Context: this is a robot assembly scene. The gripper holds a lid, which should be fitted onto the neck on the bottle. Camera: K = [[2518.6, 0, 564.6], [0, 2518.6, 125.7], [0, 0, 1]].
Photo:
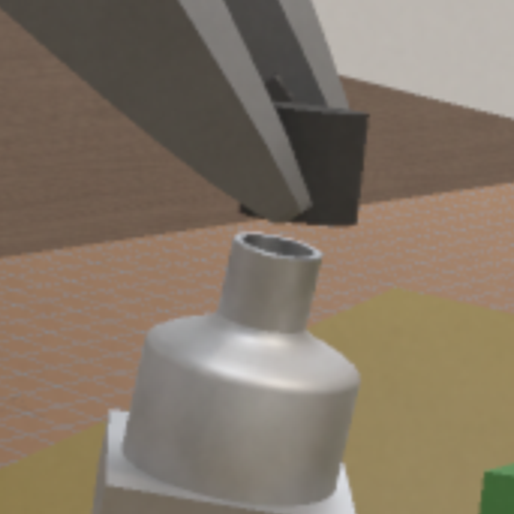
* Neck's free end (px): (278, 245)
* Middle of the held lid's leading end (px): (297, 218)
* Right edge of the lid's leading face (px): (357, 224)
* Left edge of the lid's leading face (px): (238, 211)
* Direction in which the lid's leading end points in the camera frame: [-0.11, 0.99, 0.05]
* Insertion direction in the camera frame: [-0.23, 0.96, 0.14]
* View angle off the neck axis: 78°
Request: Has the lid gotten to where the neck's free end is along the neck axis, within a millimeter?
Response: No
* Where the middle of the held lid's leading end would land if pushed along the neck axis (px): (290, 249)
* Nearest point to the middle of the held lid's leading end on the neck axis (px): (285, 214)
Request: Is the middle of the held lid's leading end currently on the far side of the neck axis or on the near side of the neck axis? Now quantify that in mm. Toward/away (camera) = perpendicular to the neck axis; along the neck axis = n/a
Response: Hard to tell from this view: somewhere between 5.0 mm to the near side and 6.0 mm to the far side. A closer look or another angle would help.
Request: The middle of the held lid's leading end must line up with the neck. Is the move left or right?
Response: Left
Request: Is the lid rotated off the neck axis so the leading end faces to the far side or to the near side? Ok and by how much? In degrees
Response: 6° to the near side
